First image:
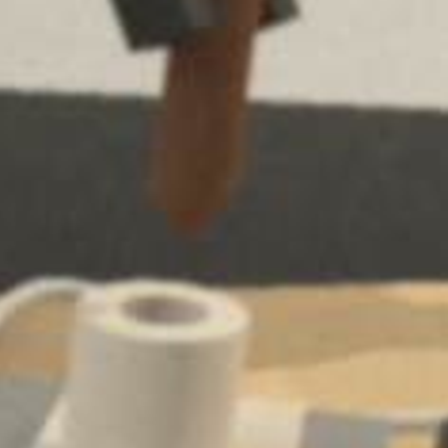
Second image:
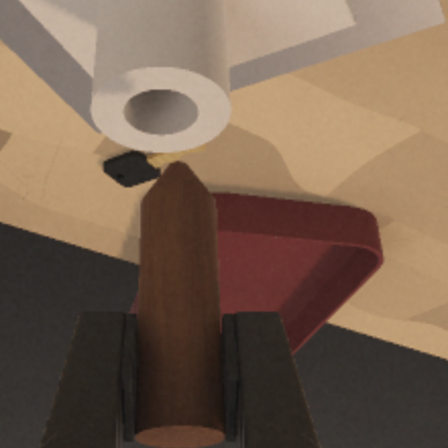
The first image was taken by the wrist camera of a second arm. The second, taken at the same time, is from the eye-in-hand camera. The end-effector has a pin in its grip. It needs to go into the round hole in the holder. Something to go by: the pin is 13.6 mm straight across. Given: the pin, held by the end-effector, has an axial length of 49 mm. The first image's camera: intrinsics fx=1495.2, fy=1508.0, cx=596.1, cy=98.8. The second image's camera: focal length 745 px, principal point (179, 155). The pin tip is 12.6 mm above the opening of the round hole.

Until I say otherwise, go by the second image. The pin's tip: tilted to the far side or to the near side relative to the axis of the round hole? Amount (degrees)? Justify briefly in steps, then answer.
If it were straight, the pin would be seen about 57° from end-on
It's seen about 57° from end-on
Its back end leans 57 - 57 = 0°
Answer: 0°
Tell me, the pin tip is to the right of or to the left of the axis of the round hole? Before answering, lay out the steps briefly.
Tip at (178, 166), round hole at (161, 113)
Gap along the axis ≈ 12.6 mm
Pushed straight in, it lands at (178, 113)
Its miss has a component of 17.1 px right
Scale that way ≈ 5.08 px/mm
Offset = 17.1 / 5.08 = 3.4 mm
Answer: Right
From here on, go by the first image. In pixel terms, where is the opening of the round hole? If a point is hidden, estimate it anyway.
(164, 310)
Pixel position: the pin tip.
(186, 233)
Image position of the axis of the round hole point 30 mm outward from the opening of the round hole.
(186, 132)
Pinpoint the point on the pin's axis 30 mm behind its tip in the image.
(210, 54)
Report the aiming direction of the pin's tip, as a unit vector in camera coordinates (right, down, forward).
[-0.17, 0.97, 0.17]
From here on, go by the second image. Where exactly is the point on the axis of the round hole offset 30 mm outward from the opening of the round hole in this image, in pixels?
(159, 250)
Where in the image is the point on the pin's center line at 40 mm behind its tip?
(179, 379)
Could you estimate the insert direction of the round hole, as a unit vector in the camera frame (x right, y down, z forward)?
[0.00, -0.83, 0.56]
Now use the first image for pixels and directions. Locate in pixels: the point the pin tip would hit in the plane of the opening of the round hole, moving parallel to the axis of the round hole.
(177, 305)
